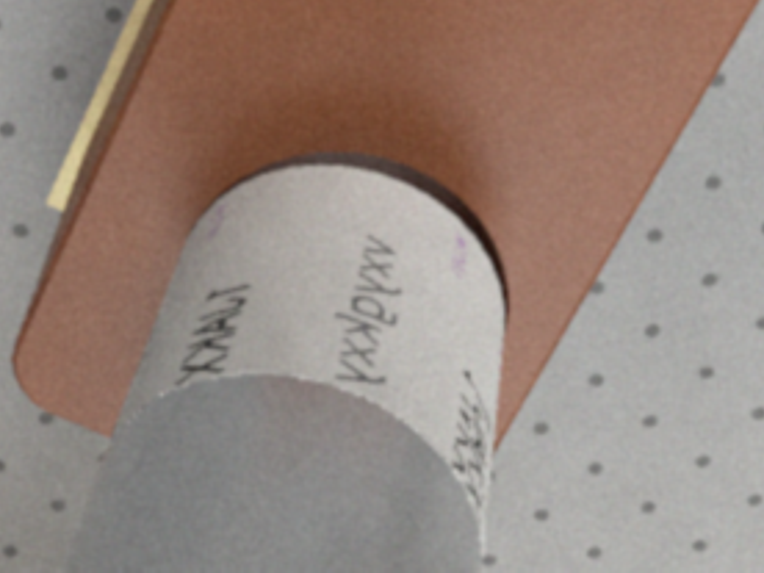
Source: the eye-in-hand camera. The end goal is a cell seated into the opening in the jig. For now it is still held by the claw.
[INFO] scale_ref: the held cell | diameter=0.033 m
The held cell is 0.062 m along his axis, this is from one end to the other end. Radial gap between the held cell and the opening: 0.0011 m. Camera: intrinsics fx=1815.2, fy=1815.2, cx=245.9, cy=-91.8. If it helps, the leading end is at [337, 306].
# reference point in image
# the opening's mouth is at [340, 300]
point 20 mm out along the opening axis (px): [332, 415]
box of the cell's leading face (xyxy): [176, 164, 503, 439]
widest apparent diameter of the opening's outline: 334 px
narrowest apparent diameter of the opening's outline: 287 px
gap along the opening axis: 8 mm

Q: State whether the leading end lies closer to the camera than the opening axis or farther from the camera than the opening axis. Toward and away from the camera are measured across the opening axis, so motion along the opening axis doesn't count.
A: closer
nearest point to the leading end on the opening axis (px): [337, 346]
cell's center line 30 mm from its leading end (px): [288, 514]
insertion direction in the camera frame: [0.09, -0.34, 0.94]
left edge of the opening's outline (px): [174, 287]
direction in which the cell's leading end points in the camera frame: [0.18, -0.39, 0.90]
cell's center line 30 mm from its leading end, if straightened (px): [323, 501]

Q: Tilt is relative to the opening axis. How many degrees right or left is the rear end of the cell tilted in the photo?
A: 5.5° left.

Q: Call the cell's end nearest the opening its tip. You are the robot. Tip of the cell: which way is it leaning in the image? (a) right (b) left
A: a
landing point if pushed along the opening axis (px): [340, 262]
